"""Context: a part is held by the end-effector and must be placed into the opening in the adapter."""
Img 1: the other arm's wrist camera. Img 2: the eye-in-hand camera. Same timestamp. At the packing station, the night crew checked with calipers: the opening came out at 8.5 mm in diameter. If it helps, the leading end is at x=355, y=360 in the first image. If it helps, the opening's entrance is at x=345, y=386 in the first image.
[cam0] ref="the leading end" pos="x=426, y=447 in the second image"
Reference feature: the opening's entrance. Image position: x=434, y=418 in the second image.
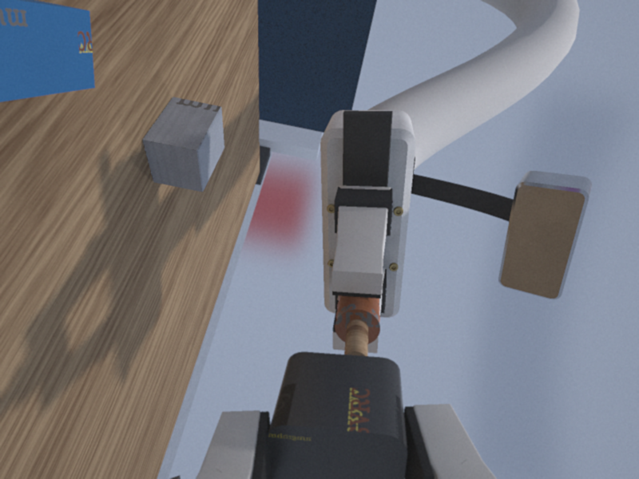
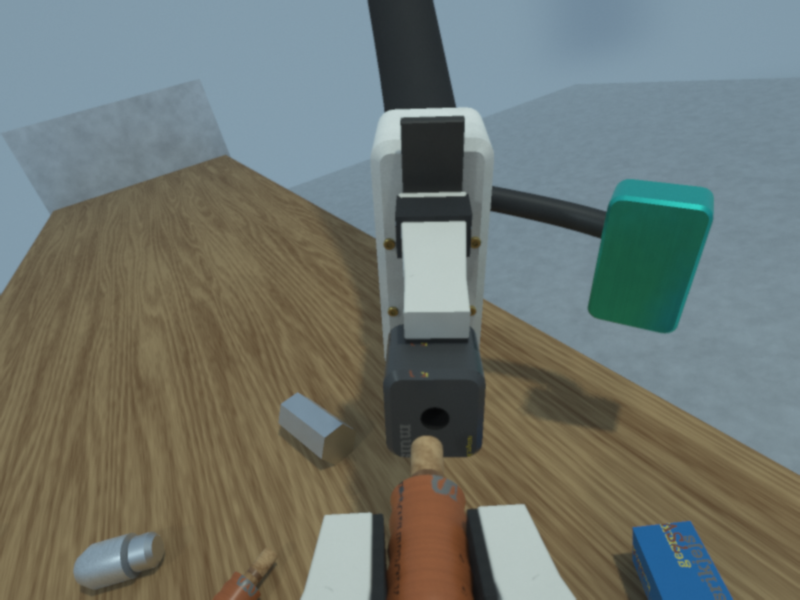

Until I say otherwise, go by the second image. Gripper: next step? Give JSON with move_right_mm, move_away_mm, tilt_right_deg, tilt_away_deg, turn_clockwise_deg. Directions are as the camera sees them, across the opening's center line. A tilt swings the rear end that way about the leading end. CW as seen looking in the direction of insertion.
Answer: {"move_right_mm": 2.4, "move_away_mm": 2.8, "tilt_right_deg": 0, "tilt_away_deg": 0, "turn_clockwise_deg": 0}
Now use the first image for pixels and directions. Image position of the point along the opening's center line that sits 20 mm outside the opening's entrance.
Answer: x=348, y=342
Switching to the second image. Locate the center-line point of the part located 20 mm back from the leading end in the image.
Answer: x=428, y=511
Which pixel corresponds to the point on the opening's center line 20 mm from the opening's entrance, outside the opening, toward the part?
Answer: x=437, y=472
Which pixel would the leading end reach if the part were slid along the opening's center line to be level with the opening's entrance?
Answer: x=426, y=411
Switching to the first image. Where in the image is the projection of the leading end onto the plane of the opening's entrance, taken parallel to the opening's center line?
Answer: x=354, y=392
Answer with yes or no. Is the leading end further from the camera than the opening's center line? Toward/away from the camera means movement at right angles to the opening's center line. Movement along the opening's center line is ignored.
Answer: yes
